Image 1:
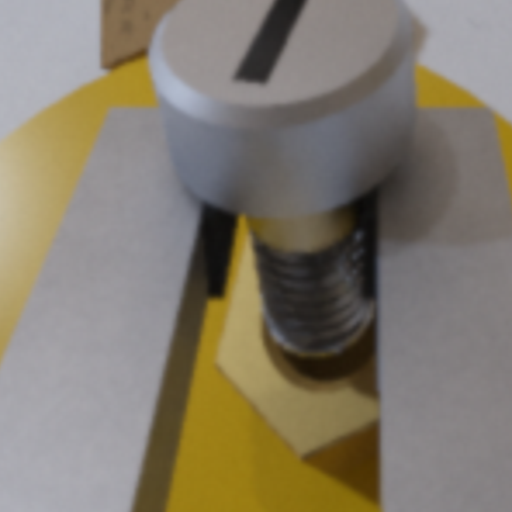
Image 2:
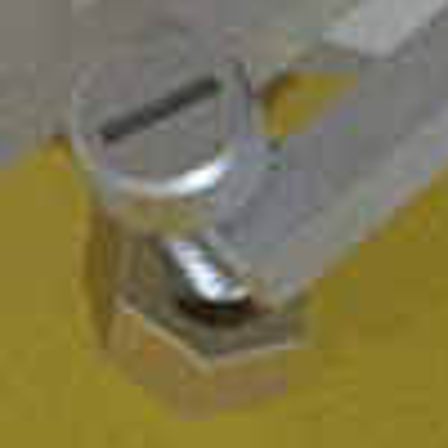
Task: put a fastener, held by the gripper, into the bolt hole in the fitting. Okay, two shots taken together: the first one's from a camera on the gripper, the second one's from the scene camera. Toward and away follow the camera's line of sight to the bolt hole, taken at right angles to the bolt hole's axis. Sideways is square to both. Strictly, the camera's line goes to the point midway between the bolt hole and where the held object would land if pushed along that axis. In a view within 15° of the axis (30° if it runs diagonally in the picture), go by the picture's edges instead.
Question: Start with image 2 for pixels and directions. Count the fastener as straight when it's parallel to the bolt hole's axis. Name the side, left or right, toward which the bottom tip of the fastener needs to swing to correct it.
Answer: left
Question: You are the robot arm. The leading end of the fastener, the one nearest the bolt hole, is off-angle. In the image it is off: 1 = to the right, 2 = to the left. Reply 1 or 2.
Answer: 1
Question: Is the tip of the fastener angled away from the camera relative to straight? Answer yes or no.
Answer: yes
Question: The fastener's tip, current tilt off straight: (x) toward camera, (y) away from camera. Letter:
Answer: y
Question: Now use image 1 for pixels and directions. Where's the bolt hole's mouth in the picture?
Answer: (327, 310)
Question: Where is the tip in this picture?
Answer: (319, 304)
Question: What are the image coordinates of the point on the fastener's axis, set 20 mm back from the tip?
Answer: (300, 165)
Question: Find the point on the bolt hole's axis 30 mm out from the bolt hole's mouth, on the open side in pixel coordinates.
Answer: (241, 215)
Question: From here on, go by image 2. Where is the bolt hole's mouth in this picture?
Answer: (214, 279)
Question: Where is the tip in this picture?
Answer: (221, 261)
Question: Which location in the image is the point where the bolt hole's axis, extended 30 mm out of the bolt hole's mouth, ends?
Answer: (259, 138)
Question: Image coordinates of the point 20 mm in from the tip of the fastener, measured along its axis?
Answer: (188, 180)
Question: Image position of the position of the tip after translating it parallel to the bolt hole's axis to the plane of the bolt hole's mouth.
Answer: (215, 278)
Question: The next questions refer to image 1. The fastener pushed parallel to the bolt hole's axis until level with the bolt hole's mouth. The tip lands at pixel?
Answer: (328, 313)
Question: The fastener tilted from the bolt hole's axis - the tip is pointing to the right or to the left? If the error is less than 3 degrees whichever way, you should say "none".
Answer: Left
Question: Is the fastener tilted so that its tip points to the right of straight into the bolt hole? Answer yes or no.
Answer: no
